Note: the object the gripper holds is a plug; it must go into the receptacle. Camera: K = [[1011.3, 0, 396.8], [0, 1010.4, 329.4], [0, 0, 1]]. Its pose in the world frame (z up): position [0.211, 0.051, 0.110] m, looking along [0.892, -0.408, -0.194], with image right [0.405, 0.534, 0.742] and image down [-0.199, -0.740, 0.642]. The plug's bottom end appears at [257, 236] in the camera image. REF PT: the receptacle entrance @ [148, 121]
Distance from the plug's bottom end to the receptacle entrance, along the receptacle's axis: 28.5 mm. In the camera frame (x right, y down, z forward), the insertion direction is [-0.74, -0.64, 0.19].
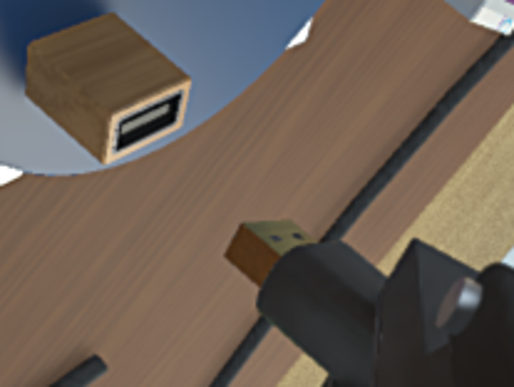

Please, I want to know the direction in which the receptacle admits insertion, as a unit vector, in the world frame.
[0.00, 0.00, -1.00]
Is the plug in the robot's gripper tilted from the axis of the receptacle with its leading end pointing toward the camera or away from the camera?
Away
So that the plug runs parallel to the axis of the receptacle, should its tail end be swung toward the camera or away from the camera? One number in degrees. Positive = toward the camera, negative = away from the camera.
-6.9
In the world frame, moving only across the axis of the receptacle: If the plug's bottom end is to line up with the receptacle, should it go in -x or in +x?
+x
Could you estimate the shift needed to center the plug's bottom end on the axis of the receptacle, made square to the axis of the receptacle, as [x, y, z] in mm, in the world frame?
[8.7, -1.6, 0.0]
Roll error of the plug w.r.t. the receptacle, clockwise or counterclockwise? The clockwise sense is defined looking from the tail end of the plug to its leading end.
Clockwise
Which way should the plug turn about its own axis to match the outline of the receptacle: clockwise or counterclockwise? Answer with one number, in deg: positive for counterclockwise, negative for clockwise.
25.1
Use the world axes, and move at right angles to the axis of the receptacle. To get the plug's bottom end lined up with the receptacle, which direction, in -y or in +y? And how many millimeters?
1.6 mm -y
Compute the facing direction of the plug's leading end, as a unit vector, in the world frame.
[0.11, -0.06, -0.99]
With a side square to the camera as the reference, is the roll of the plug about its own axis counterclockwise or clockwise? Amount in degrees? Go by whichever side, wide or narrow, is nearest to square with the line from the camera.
25.3° counterclockwise
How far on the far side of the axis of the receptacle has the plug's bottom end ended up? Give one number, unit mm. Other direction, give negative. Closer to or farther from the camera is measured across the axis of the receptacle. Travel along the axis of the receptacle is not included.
-8.5
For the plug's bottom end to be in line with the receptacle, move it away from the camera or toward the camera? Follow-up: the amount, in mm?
8.5 mm away
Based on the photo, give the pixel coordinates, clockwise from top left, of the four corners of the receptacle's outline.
[119, 120], [181, 91], [175, 123], [114, 152]
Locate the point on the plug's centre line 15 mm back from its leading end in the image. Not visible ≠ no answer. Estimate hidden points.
[333, 302]
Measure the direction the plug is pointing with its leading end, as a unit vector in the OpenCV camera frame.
[-0.73, -0.61, 0.31]
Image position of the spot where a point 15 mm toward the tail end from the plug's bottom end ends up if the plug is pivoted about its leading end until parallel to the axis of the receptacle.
[336, 305]
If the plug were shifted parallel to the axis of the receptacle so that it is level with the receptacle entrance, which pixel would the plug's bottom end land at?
[115, 113]
